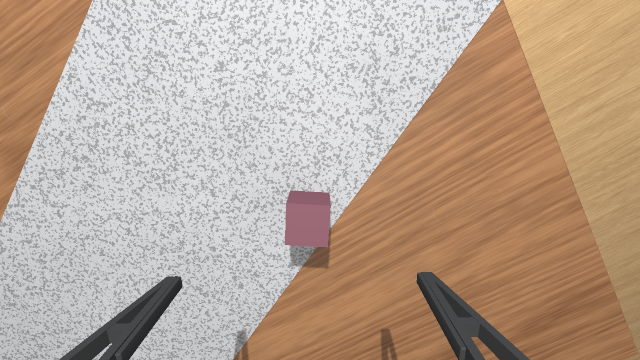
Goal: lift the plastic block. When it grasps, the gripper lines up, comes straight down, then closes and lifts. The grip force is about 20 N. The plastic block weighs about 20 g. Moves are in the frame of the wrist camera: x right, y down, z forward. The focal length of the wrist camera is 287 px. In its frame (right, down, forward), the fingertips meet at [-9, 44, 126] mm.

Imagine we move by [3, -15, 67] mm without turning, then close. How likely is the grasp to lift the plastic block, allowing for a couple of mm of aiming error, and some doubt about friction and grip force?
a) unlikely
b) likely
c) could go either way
b

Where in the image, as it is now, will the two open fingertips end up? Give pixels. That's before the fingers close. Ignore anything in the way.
[234, 224] and [386, 221]

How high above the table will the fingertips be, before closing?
20 mm
